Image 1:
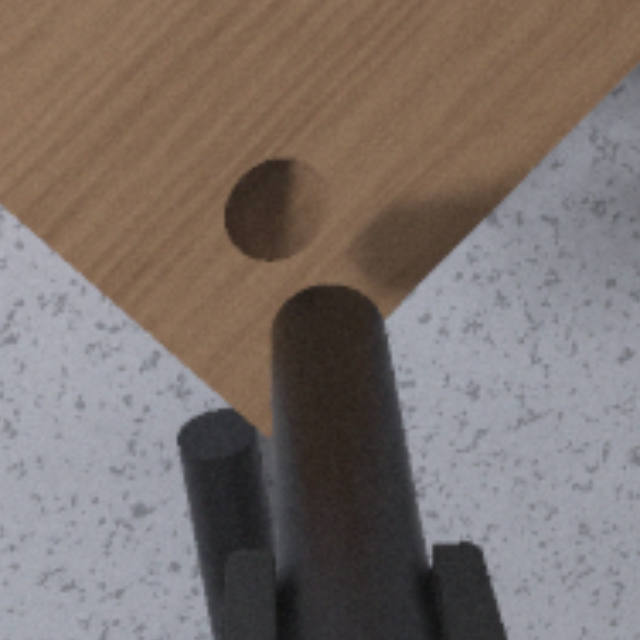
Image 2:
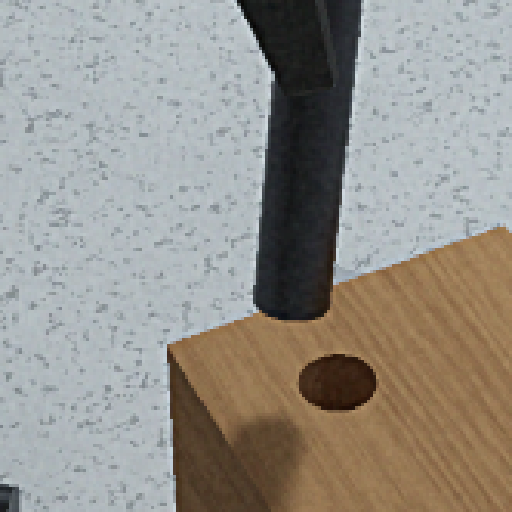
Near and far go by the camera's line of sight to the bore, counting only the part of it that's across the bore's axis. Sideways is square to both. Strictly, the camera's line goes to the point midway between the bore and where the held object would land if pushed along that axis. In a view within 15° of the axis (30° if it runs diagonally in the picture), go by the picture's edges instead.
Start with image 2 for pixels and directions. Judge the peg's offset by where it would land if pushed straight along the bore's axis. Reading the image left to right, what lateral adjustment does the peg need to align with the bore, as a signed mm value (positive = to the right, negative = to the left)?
+8.0 mm

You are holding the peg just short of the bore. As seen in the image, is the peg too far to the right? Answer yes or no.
No

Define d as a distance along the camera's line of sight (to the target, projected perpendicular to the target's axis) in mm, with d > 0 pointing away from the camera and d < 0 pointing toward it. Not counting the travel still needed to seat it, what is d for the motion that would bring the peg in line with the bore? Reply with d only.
-2.0

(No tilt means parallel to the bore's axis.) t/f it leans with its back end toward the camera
false

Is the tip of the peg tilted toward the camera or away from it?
toward

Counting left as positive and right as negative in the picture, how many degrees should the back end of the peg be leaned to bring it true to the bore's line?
5°

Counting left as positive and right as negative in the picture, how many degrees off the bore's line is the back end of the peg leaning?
-5°

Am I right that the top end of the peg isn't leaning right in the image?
No
